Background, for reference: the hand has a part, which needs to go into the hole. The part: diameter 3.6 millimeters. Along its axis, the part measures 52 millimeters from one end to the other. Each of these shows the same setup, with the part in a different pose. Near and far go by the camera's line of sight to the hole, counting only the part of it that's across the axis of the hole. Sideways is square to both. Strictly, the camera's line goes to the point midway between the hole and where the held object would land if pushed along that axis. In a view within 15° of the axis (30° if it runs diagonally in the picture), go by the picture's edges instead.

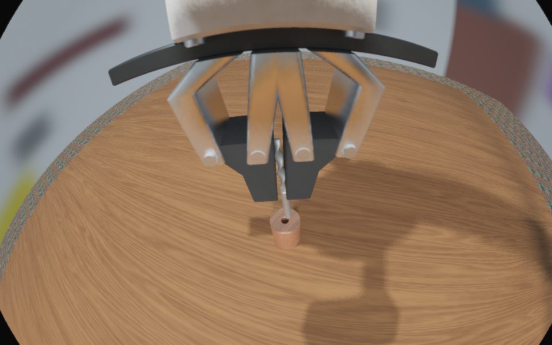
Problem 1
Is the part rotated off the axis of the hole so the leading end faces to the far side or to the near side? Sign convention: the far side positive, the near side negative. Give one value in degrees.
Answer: 0
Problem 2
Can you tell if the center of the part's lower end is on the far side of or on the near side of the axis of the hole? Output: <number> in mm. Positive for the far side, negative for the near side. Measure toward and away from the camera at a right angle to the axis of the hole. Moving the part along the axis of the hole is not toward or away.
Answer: -1.1
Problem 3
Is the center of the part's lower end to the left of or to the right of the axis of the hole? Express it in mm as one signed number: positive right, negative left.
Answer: 2.1
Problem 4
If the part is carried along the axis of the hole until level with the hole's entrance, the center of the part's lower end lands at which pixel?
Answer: (288, 221)
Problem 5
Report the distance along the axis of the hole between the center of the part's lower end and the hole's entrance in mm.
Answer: 5.8 mm

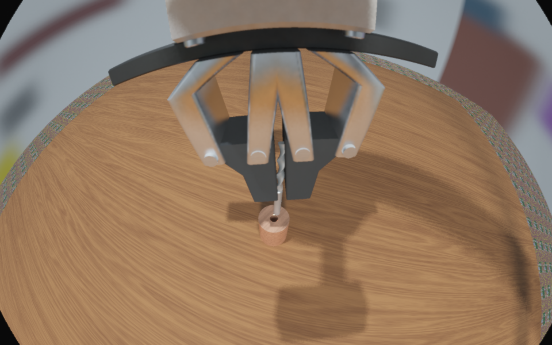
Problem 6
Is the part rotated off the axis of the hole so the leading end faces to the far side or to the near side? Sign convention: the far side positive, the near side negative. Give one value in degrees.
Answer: 1
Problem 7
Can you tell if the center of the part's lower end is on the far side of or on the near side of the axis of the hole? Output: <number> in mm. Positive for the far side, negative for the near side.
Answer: 2.2
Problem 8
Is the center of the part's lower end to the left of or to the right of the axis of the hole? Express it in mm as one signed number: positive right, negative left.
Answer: 1.3
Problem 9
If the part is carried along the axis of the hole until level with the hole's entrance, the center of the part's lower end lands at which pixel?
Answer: (276, 215)
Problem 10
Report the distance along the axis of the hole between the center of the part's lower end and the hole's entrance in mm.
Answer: 2.6 mm

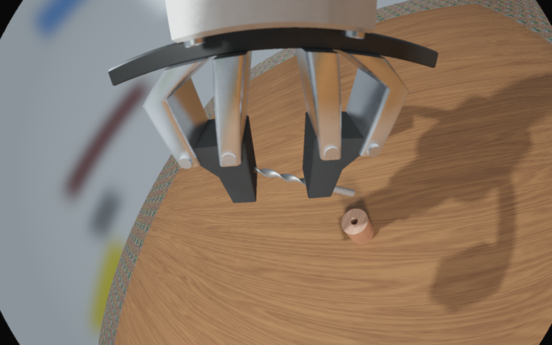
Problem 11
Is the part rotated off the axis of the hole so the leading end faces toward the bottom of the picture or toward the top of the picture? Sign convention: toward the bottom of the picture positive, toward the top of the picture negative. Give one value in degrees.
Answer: -2
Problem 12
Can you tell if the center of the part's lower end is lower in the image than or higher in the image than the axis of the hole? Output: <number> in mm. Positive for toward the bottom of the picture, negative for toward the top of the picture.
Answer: -1.3
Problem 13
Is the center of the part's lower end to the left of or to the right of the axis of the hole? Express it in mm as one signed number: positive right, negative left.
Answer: 7.8
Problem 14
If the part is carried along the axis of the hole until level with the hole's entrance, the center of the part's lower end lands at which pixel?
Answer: (365, 215)
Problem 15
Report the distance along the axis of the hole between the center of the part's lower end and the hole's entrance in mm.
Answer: 28.5 mm

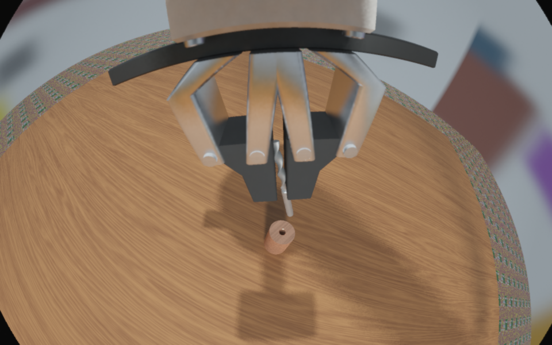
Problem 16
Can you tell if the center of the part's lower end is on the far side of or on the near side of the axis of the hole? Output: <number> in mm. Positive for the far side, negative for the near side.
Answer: -0.8
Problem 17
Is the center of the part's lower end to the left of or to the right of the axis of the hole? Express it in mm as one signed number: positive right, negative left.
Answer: -1.5
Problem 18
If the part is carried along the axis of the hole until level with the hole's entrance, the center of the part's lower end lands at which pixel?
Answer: (279, 231)
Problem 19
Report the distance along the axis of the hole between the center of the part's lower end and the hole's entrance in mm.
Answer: 25.4 mm

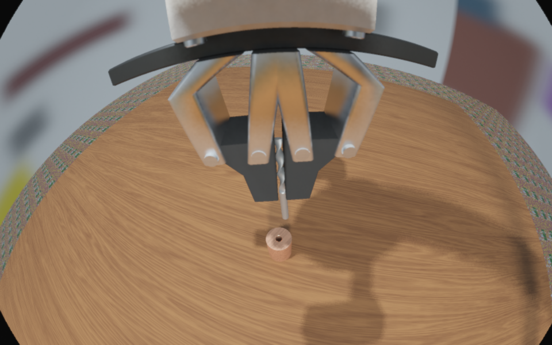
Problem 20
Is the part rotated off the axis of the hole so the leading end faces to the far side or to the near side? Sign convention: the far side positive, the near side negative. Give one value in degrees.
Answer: 0
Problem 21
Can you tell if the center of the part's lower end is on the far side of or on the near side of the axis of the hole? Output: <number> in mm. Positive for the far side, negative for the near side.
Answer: -1.3
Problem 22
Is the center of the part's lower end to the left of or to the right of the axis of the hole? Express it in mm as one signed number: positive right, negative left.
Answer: 4.8
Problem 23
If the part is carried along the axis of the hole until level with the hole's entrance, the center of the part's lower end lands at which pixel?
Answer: (286, 239)
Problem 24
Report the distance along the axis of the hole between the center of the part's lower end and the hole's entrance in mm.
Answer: 29.4 mm

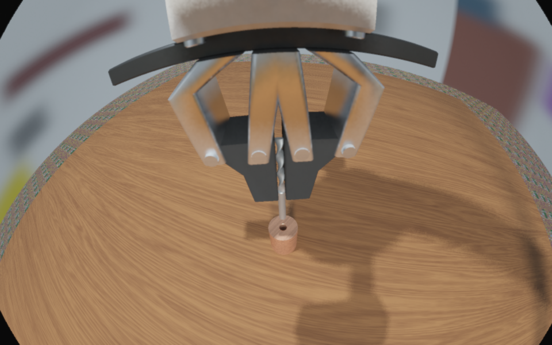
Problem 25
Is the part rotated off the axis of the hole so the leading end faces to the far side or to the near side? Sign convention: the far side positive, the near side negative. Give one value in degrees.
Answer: 0
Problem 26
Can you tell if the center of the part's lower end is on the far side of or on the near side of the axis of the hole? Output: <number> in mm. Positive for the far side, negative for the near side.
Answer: 0.0
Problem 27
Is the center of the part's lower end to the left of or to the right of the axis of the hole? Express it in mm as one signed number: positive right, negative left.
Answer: 0.0
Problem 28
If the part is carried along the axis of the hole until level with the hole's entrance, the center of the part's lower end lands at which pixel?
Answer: (283, 227)
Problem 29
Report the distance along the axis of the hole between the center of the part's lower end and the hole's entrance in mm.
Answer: 11.3 mm

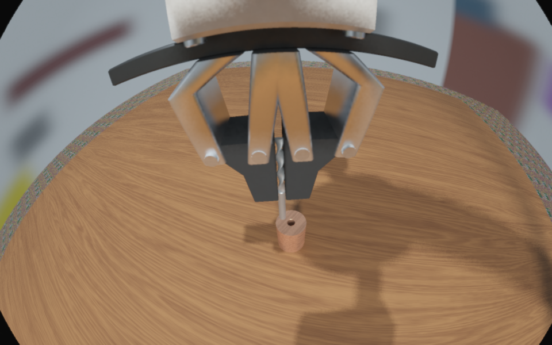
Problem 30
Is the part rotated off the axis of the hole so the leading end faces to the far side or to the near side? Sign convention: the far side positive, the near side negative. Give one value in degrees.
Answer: 2
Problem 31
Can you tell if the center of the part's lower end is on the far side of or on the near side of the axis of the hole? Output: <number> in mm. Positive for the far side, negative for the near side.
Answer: -0.4
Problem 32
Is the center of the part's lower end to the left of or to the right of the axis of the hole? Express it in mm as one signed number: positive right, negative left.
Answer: -4.6
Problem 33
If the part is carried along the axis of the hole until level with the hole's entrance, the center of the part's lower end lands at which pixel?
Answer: (283, 223)
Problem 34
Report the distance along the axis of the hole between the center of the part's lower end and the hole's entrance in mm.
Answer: 6.3 mm

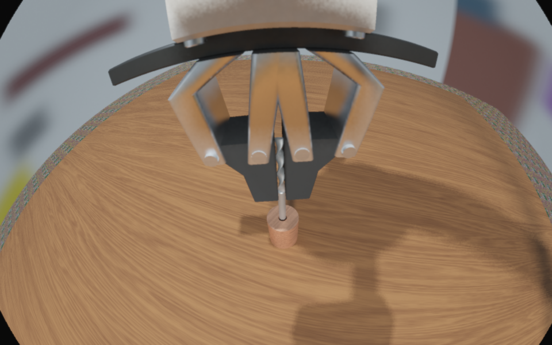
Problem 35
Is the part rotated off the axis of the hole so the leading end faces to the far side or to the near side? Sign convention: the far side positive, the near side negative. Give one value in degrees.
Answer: 0
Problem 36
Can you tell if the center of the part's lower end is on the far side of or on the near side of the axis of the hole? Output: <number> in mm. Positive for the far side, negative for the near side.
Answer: 0.0
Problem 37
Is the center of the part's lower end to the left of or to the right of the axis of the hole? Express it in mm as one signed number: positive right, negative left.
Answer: -0.1
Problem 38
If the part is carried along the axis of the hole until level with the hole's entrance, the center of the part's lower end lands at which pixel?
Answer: (282, 217)
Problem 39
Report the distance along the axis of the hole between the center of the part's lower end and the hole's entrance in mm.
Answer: 0.2 mm
